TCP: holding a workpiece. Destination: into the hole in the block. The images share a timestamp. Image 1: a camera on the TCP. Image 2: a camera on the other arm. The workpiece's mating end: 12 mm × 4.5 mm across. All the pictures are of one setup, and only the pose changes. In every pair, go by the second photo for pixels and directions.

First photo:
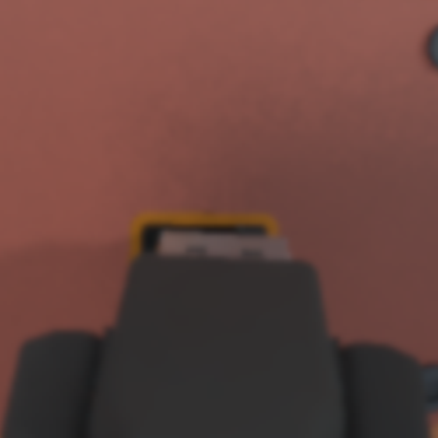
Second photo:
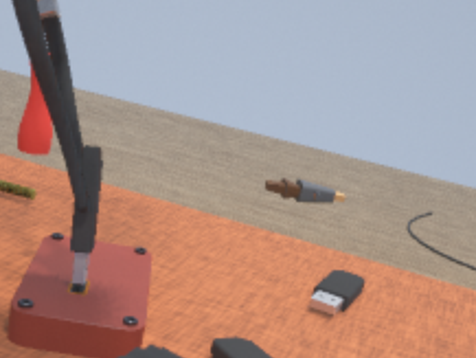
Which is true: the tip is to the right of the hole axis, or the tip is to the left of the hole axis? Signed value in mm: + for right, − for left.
-0.1
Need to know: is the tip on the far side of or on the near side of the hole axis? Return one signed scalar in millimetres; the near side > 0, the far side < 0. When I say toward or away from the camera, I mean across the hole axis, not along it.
1.5
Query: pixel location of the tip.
[79, 280]

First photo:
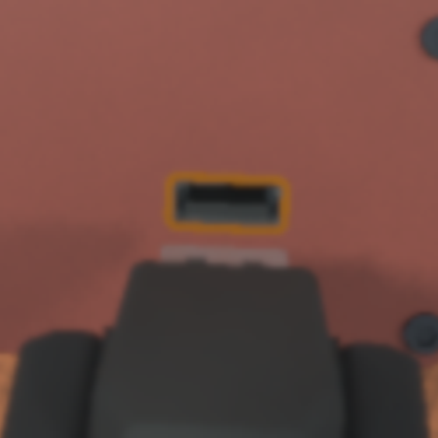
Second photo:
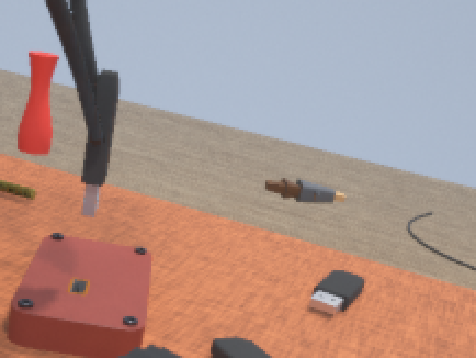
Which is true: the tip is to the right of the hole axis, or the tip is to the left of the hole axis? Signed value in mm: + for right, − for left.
0.0
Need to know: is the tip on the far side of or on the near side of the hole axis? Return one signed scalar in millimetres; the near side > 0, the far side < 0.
0.0
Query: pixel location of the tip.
[89, 211]
